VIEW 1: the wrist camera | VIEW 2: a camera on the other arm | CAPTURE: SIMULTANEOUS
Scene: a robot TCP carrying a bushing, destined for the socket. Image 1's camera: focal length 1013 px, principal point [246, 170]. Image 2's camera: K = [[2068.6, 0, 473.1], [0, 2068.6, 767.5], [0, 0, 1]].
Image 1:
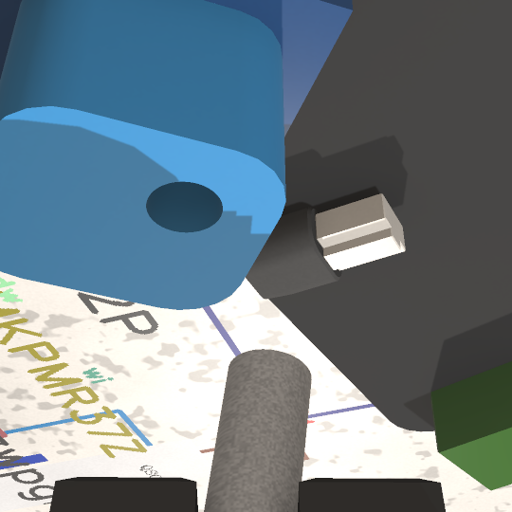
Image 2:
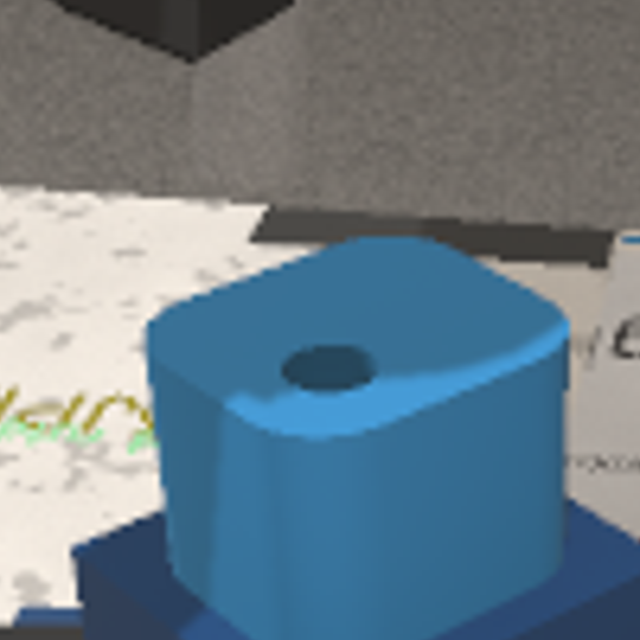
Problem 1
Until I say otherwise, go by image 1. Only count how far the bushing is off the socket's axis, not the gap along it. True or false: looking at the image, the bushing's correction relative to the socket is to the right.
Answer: False

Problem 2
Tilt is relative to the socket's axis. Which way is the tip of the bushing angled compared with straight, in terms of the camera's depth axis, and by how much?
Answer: Away from the camera, 3°

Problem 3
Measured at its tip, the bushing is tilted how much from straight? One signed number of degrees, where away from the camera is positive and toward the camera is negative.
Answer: +3°

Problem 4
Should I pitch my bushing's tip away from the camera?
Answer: No.

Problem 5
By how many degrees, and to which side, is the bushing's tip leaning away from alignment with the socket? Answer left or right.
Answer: 7 degrees, right
